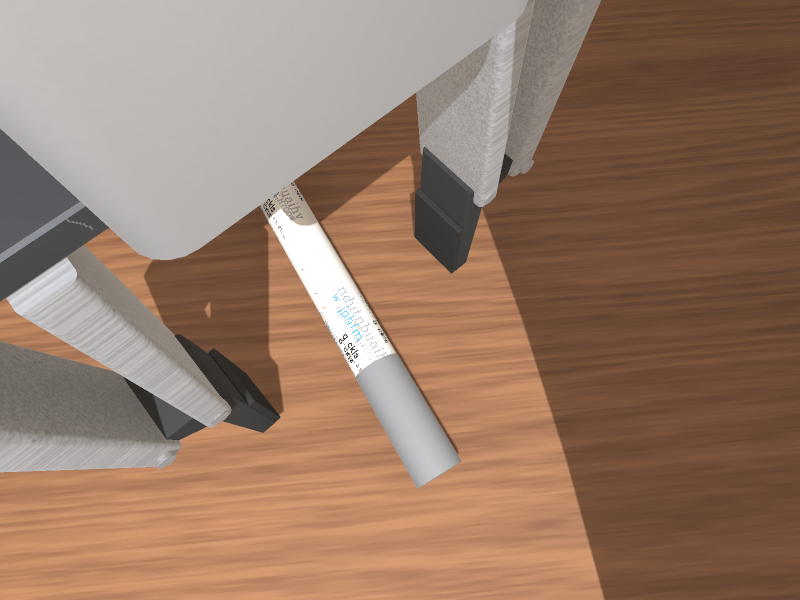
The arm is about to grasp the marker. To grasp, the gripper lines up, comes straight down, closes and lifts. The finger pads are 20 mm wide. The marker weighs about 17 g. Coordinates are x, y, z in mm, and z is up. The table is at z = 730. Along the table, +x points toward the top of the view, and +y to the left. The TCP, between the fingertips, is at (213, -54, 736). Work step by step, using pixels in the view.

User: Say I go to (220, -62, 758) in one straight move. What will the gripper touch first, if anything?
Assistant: Path of the gripper's tip: (351, 322) to (372, 279)
Height above the table: 6 mm to 28 mm
Nothing is in the way.
Answer: Nothing
